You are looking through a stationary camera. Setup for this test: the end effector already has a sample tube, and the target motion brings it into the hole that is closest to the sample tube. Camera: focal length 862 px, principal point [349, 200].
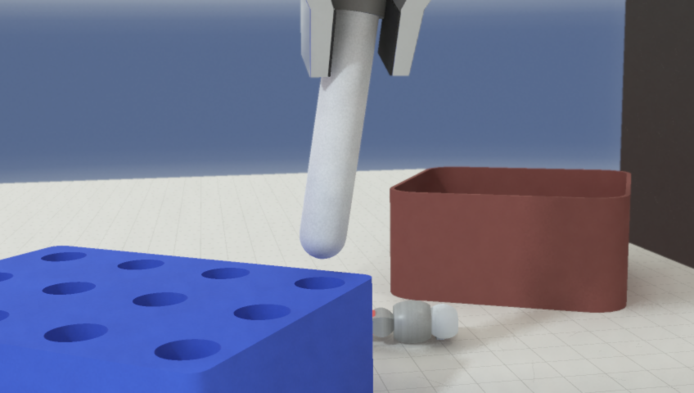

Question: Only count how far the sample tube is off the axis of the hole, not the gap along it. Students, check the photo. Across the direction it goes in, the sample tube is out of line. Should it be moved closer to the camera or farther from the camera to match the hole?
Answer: Closer
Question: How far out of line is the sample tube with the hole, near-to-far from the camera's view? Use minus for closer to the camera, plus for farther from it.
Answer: +13 mm
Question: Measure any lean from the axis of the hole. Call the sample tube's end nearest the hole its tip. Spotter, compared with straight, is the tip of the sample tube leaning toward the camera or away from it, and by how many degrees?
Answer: Toward the camera, 2°
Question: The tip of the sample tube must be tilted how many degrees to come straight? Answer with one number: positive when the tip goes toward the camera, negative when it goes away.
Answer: -2°
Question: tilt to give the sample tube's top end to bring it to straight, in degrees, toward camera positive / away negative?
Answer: +2°
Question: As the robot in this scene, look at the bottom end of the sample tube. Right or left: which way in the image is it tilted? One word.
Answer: left
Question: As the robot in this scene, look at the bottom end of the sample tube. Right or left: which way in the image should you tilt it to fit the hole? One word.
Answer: right
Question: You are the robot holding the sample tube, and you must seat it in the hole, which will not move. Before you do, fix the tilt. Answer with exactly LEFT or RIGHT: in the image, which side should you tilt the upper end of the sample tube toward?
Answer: LEFT
